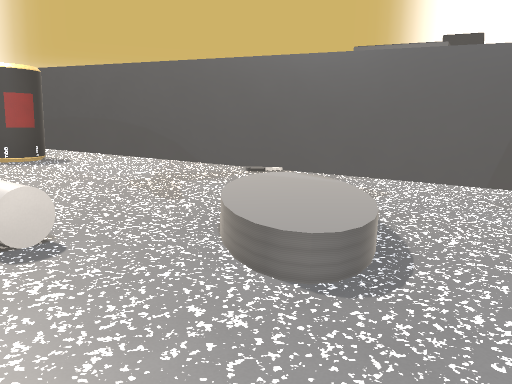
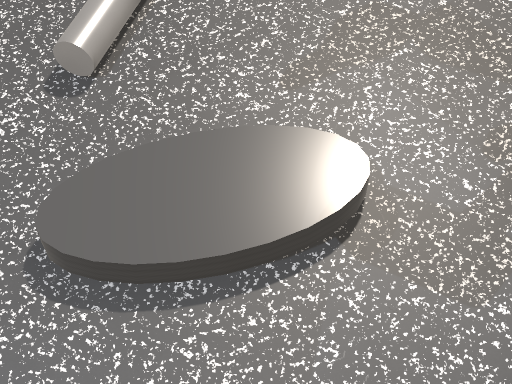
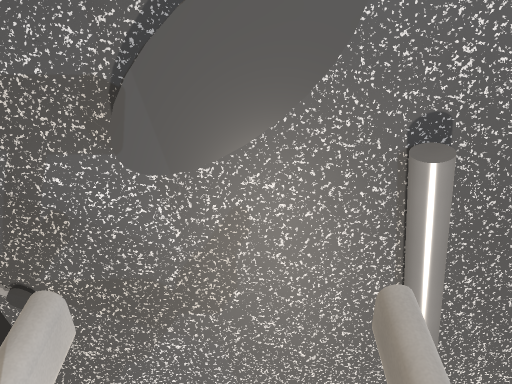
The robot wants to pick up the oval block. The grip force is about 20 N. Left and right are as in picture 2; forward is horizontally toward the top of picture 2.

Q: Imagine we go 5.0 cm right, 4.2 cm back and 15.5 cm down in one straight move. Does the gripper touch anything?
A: Yes
